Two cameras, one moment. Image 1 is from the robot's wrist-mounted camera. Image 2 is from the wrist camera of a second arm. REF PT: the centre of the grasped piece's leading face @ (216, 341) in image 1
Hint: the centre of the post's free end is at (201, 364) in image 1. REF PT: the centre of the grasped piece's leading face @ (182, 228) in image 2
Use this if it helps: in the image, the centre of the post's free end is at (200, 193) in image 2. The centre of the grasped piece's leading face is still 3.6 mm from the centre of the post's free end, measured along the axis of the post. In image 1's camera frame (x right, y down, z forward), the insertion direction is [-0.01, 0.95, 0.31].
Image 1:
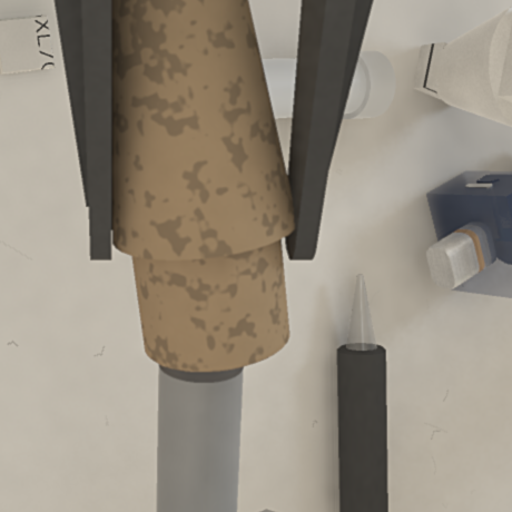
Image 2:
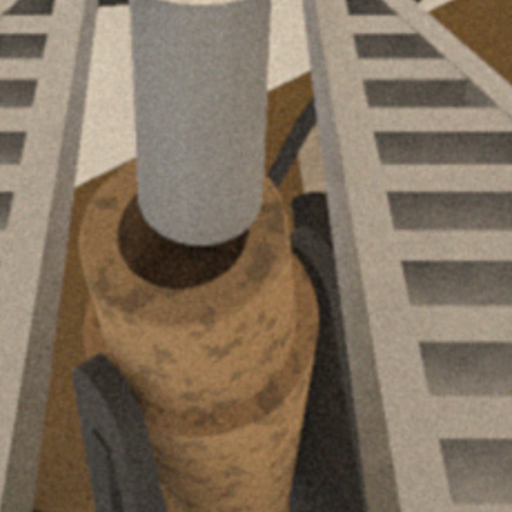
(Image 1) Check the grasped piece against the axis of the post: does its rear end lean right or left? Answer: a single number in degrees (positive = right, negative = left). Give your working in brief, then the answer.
Leading end at (216, 341)
30 mm back along its center line: (193, 134)
If it were straight, that would be at (224, 132)
The difference has a component of 30.8 px left
At about 7.54 px/mm, that's 30.8 / 7.54 = 4.1 mm
Its rear end leans asin(4.1 / 30) = 8° that way, so its leading end points right
=> -8
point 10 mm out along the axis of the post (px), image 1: (202, 299)
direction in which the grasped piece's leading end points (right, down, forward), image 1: [0.13, 0.95, 0.29]
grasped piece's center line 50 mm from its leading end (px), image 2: (227, 457)
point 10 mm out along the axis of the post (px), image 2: (200, 259)
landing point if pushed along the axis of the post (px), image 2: (182, 204)
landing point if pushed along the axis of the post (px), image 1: (216, 364)

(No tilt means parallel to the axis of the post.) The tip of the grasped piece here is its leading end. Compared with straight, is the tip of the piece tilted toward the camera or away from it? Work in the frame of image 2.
The tip is tilted 5° toward the camera.

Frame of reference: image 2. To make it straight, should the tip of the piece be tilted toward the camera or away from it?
The tip should be tilted 5° away from the camera.

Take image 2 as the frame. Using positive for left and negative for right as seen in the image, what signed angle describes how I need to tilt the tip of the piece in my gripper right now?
-6°

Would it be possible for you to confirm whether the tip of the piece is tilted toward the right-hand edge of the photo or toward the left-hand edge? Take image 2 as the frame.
It is tilted toward the left-hand edge.

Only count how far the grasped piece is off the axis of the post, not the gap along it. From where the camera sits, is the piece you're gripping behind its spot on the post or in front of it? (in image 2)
In front

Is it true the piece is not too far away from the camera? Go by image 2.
Yes
